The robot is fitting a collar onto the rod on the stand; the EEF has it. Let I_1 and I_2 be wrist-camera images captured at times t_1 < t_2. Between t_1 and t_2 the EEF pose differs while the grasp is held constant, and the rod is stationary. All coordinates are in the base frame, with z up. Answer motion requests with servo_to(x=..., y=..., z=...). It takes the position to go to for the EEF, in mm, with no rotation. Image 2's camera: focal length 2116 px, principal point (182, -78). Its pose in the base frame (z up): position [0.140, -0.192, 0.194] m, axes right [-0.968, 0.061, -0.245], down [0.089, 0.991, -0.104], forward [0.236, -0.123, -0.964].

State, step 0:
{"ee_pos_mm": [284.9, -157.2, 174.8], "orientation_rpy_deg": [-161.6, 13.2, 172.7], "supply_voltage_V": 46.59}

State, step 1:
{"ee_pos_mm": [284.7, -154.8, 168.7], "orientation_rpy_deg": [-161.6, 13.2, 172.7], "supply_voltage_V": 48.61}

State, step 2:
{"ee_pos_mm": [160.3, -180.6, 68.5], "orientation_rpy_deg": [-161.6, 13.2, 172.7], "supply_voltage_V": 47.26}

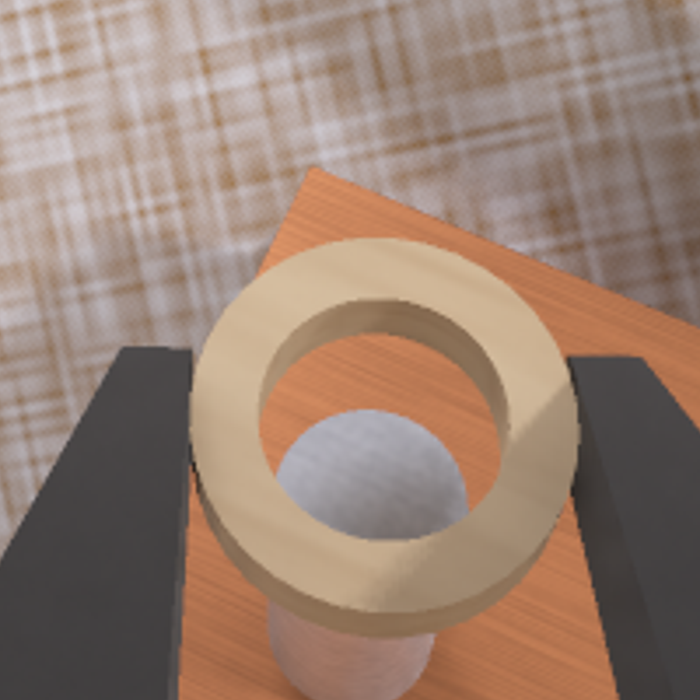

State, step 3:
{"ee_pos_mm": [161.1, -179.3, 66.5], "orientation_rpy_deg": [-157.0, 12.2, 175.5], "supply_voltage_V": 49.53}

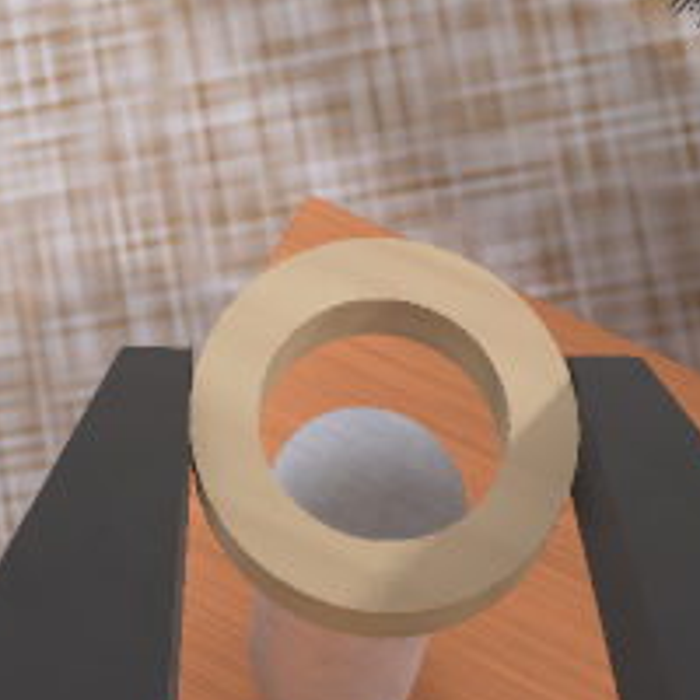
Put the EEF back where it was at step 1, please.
servo_to(x=284.7, y=-154.8, z=168.7)
